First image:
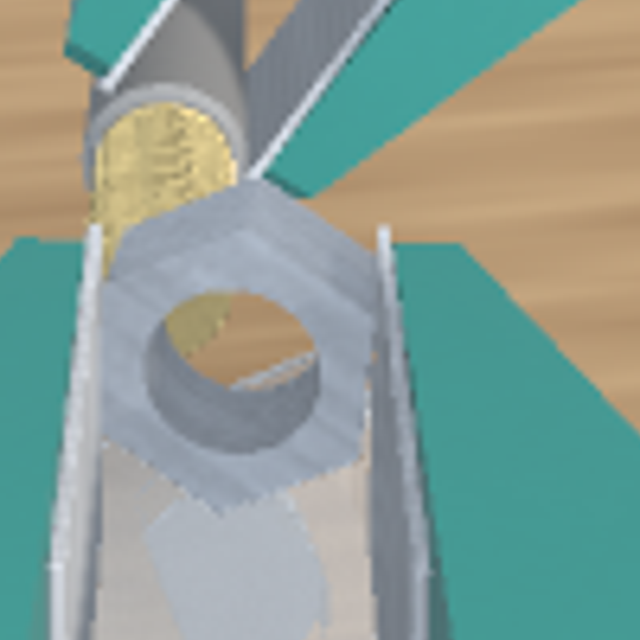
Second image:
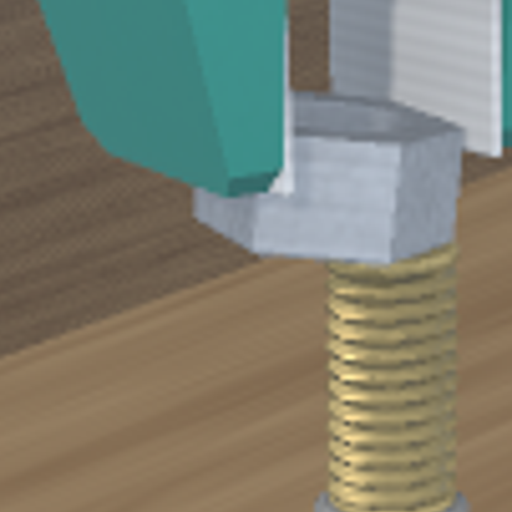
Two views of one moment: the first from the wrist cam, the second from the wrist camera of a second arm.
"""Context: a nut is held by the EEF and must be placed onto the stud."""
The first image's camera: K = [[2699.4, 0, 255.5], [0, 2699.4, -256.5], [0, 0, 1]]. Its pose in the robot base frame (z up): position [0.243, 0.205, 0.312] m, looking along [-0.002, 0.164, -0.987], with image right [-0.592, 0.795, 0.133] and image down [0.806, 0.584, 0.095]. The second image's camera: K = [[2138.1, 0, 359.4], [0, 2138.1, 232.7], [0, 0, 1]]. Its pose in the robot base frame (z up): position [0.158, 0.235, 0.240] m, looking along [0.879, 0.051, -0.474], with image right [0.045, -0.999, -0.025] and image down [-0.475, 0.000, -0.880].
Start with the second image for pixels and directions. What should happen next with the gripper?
Swing the nut's rear end 5.6° left and 2.8° toward the camera, pivoting on its leading end. Shift the nut 4.0 mm right and 2.3 mm away from the camera. Then push it straight on.
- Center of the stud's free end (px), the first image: [156, 292]
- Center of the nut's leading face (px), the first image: [247, 311]
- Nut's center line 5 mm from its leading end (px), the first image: [236, 355]
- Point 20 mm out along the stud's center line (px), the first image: [142, 497]
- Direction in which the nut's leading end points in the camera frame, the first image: [0.10, -0.23, 0.97]
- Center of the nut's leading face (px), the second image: [323, 232]
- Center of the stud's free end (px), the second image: [392, 242]
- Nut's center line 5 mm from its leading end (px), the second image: [331, 146]
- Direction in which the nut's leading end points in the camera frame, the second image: [-0.09, 0.96, 0.25]
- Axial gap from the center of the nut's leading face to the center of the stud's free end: 1.3 mm
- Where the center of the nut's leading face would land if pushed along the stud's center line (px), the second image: [323, 254]
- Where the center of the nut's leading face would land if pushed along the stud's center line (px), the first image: [247, 299]
